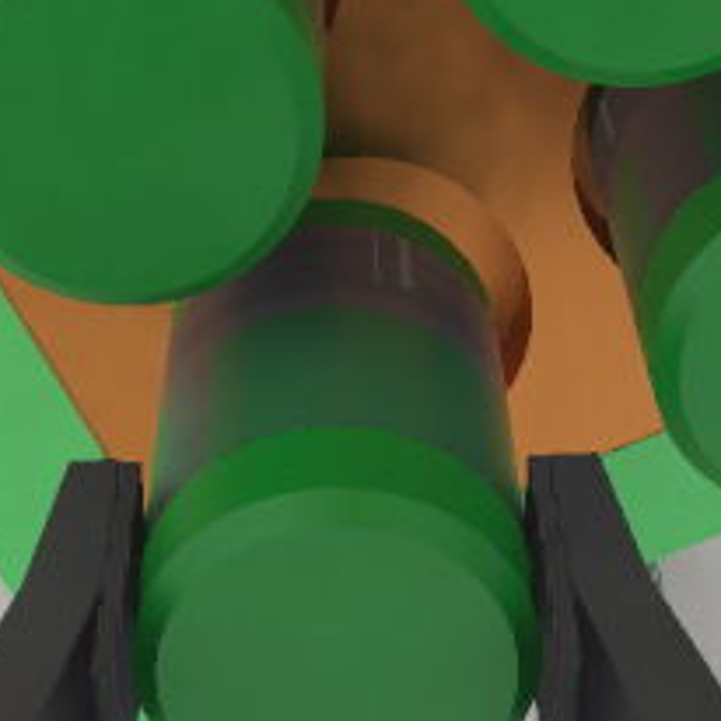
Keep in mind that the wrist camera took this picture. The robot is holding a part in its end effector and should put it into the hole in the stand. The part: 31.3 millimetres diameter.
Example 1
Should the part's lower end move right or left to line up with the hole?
Right
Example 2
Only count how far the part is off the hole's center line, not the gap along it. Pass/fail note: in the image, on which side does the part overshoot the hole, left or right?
Left
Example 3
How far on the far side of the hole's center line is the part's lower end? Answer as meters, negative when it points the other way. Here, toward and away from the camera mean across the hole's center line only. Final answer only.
-0.004
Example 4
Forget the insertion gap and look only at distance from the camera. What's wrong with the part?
Too close to the camera.
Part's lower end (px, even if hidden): (332, 335)
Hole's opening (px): (354, 319)
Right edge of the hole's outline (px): (532, 315)
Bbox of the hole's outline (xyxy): [176, 156, 532, 470]
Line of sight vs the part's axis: 28.8°
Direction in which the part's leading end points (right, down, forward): [-0.01, -0.49, 0.87]
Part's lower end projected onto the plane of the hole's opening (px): (331, 284)
